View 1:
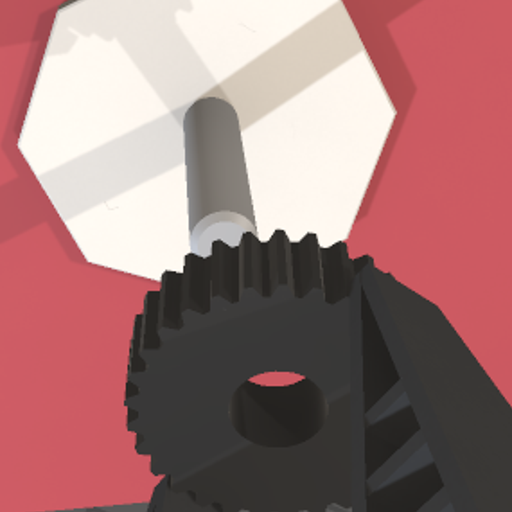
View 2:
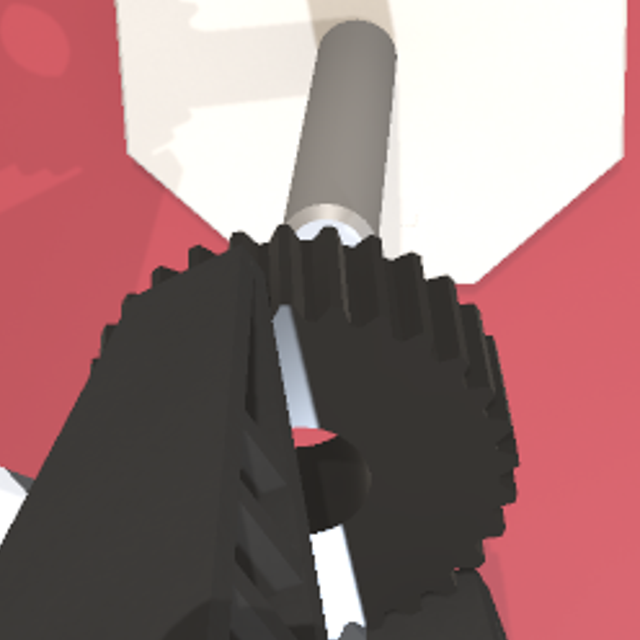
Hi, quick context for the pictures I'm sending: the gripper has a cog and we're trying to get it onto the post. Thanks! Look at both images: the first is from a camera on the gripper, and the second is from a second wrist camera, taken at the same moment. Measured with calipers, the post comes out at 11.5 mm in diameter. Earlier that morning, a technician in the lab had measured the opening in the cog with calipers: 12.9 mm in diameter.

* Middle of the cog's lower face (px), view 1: [275, 350]
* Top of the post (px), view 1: [224, 246]
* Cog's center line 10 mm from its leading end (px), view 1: [277, 399]
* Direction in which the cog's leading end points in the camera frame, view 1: [0.00, -0.48, 0.88]
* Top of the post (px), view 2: [327, 253]
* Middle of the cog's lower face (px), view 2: [295, 395]
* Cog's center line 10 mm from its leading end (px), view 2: [298, 466]
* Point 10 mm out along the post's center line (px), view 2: [320, 297]
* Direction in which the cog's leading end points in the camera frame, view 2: [0.00, -0.48, 0.88]
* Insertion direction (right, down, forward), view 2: [0.12, -0.37, 0.92]
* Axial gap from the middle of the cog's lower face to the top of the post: 38.6 mm
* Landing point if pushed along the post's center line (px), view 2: [325, 209]
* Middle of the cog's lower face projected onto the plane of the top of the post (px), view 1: [255, 231]
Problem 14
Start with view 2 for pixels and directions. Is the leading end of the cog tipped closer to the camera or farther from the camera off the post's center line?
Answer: Closer
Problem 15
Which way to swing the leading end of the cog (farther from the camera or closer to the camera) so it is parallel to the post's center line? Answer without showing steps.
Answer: Farther
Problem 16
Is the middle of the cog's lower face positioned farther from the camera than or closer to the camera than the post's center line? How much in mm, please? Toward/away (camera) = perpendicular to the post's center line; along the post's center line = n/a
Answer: 5.7 mm closer
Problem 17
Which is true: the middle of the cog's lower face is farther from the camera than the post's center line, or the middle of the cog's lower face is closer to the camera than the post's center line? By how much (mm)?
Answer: 5.7 mm closer
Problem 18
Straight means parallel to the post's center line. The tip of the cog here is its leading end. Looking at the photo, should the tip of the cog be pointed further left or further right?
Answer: It should be pointed further right.
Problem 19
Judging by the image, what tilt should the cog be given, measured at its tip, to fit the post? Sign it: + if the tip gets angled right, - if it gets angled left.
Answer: 8°
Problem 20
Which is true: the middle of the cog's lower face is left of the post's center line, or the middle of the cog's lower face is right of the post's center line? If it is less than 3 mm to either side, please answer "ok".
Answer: ok
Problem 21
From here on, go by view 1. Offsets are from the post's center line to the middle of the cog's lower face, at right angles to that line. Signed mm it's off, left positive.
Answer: -5.4 mm
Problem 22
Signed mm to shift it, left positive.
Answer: 5.4 mm
